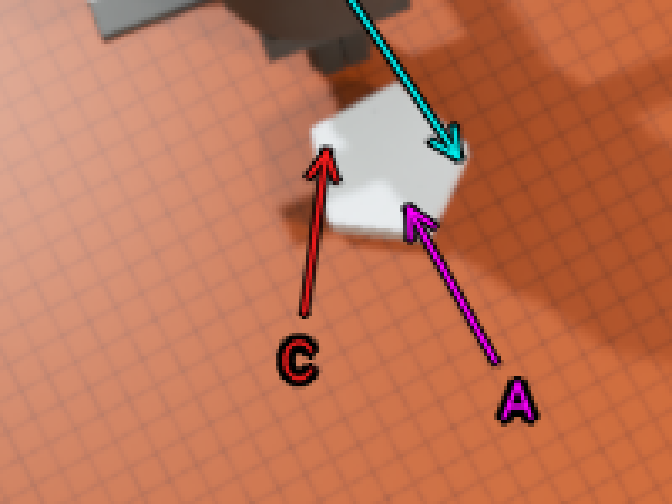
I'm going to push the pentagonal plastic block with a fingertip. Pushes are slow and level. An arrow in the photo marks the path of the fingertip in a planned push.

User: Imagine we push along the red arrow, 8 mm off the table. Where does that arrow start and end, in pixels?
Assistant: From [304, 313] to [326, 151]

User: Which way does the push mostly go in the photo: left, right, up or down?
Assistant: up

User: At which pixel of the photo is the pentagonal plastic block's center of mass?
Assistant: [387, 167]

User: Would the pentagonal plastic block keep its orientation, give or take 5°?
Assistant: No
